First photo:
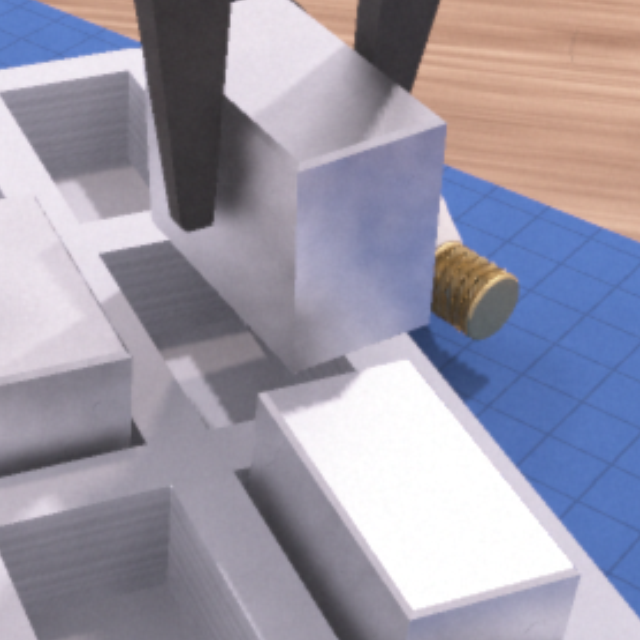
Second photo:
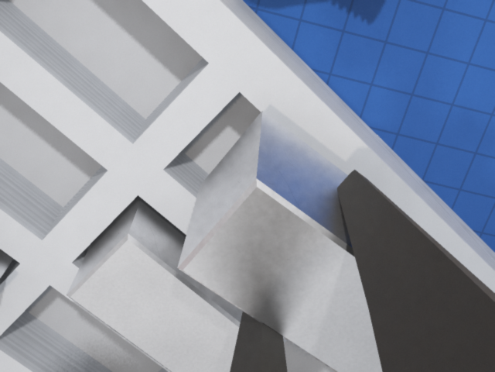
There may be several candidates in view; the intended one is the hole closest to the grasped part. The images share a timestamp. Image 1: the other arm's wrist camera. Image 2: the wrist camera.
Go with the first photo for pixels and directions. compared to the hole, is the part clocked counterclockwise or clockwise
counterclockwise
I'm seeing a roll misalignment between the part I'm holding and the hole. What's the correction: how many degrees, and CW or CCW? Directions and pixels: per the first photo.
6° CW
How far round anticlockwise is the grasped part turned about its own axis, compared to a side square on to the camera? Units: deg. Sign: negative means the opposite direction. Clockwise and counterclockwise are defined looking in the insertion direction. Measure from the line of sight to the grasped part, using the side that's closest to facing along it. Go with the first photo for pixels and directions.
31
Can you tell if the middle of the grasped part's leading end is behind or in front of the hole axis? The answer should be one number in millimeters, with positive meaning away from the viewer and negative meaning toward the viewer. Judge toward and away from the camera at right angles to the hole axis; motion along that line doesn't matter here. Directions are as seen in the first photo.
0
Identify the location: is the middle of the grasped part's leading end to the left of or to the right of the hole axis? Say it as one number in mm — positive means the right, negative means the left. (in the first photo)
10
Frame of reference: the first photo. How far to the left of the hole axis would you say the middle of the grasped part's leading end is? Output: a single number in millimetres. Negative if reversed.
-10
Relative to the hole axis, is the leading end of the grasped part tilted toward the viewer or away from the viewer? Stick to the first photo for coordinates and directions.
Away
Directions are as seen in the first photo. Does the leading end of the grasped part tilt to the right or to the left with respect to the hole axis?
Right
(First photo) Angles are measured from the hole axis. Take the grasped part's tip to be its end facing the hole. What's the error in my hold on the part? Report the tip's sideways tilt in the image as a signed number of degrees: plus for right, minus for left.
4°
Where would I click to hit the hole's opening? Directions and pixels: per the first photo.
(228, 319)
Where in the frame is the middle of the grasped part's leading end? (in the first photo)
(283, 274)
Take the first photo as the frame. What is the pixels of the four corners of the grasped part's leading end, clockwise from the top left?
(158, 226), (274, 188), (421, 326), (295, 373)
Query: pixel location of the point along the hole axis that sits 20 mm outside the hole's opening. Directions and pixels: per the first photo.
(234, 231)
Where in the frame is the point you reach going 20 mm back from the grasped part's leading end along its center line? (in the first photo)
(285, 183)
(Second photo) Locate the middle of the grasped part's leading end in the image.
(307, 203)
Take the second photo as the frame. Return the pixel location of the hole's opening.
(272, 196)
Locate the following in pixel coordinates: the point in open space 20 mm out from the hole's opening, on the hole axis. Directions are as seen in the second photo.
(275, 227)
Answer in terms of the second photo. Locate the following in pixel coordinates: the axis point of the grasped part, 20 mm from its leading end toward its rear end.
(310, 241)
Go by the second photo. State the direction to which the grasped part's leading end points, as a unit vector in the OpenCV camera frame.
[0.05, -0.45, 0.89]
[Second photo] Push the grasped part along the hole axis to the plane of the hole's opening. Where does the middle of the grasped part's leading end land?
(304, 187)
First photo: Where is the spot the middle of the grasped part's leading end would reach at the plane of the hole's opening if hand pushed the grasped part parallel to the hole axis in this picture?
(279, 323)
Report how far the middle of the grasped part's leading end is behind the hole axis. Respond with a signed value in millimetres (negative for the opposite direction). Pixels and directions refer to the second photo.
-2
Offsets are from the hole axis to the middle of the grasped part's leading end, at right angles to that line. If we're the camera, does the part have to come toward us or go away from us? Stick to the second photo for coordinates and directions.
away from us
